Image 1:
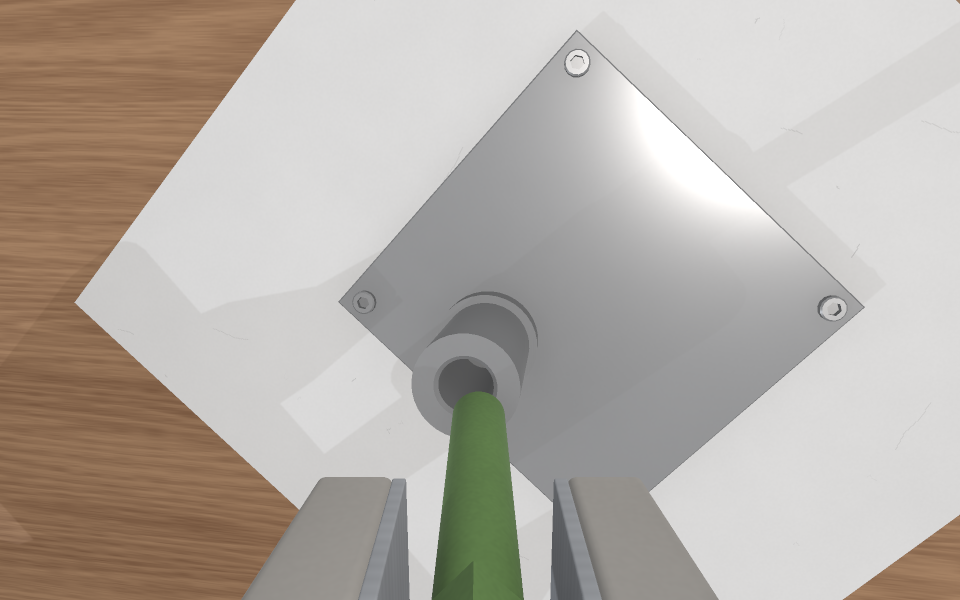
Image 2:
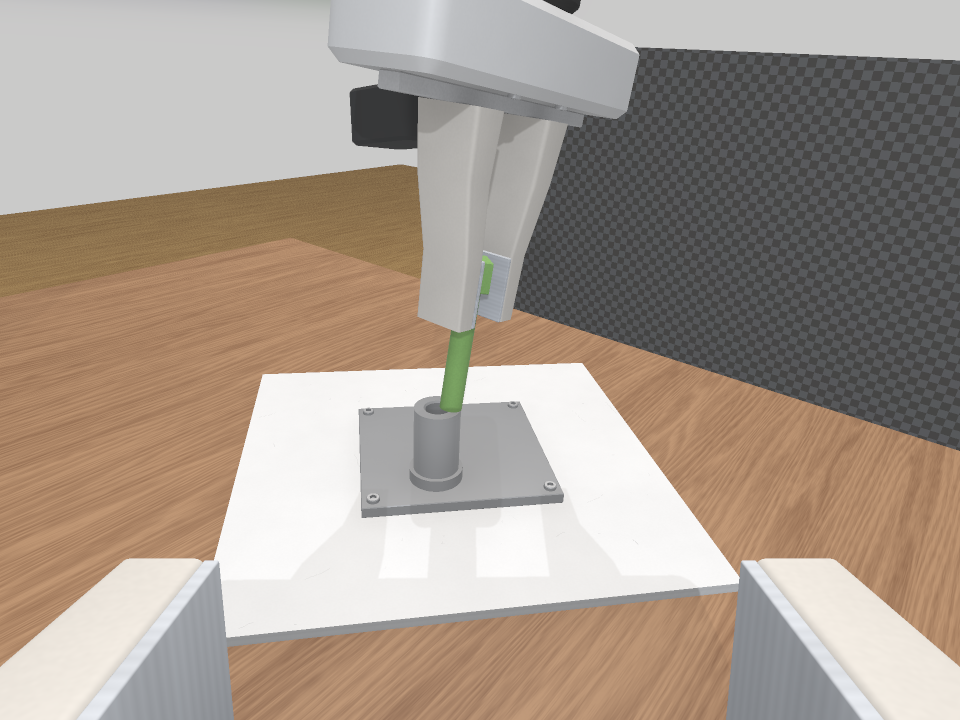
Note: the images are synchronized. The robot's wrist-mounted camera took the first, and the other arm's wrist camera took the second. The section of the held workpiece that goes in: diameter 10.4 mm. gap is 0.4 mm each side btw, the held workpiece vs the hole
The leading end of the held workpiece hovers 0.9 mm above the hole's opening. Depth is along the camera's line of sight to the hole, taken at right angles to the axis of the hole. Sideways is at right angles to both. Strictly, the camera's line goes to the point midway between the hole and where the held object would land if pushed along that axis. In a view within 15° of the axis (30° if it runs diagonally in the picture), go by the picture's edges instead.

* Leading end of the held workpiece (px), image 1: (478, 416)
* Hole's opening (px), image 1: (465, 387)
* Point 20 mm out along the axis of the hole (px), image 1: (445, 426)
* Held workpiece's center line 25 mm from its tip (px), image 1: (478, 482)
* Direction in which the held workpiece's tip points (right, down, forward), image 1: [0.00, -0.21, 0.98]
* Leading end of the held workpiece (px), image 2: (450, 407)
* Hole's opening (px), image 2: (437, 407)
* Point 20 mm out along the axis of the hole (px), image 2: (438, 368)
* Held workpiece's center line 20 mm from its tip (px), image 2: (456, 367)
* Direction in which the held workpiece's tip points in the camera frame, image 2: [-0.16, 0.93, 0.34]
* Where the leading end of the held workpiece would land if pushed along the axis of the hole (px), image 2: (450, 409)
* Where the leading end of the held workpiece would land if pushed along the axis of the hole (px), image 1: (479, 414)
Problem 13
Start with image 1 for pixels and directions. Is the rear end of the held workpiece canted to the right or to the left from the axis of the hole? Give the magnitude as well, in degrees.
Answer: 8° right
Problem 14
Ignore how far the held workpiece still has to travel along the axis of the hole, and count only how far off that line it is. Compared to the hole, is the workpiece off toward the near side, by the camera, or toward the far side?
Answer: Toward the far side, 4.1 mm.
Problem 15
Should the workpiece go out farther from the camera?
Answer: No
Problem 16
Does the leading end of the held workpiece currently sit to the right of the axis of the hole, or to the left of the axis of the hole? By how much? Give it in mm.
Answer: 4.7 mm right
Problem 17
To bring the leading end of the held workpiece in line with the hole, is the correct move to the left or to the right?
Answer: Left
